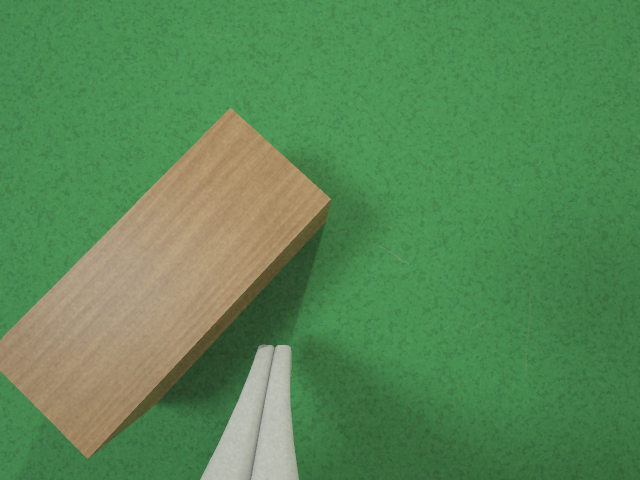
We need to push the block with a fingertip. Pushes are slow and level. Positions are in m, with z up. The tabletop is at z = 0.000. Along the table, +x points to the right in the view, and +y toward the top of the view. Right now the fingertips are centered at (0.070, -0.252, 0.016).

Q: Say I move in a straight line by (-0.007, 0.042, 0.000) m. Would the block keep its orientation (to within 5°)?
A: No

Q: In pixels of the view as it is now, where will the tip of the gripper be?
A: (253, 207)

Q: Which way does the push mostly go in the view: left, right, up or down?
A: up
